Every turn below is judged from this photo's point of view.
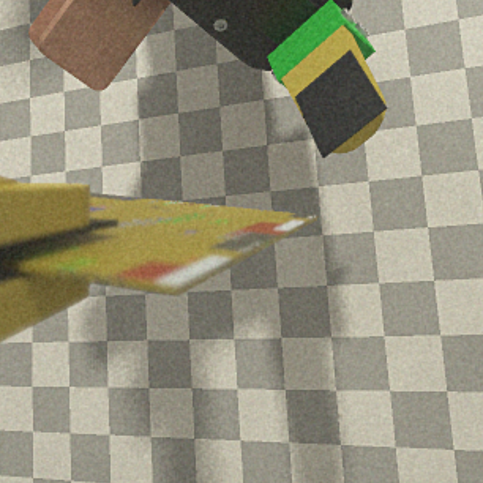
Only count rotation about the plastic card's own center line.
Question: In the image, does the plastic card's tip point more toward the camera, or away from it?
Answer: away

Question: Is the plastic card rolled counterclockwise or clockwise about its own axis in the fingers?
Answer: clockwise
